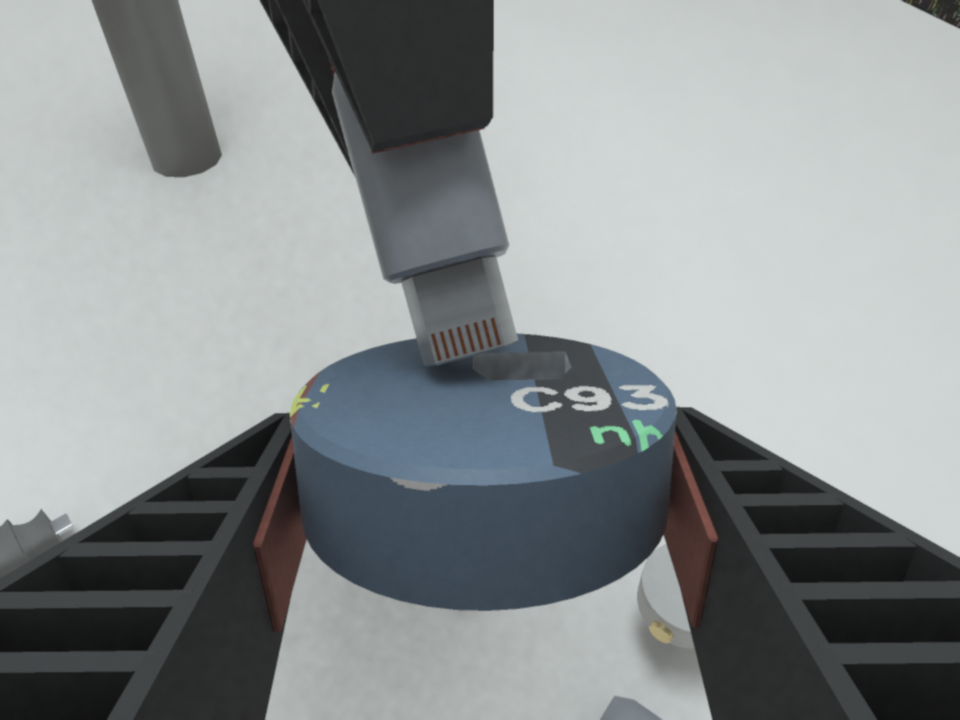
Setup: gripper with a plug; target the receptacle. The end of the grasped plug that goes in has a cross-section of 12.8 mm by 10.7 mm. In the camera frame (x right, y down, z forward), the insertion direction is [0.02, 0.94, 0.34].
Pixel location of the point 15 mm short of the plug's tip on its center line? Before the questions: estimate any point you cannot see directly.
(442, 243)
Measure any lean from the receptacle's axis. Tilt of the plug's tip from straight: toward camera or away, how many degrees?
Toward, 14.8°
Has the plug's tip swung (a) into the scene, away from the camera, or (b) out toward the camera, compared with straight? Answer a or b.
b
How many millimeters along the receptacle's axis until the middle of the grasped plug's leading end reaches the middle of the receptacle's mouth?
3 mm
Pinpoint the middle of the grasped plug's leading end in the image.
(471, 353)
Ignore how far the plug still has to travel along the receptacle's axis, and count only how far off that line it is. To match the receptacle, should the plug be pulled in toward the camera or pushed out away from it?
Pushed out
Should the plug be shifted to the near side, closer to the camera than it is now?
No
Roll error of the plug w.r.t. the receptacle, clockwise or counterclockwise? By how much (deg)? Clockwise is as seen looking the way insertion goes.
1.1° counterclockwise
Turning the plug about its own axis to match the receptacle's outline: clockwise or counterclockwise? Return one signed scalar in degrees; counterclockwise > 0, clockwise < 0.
-1.1
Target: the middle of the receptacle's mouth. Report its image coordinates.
(521, 365)
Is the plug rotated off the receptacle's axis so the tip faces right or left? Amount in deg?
14.2° right
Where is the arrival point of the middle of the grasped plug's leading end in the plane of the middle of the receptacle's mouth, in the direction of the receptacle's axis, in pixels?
(471, 374)
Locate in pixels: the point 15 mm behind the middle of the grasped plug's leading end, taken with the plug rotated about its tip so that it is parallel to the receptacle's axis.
(469, 240)
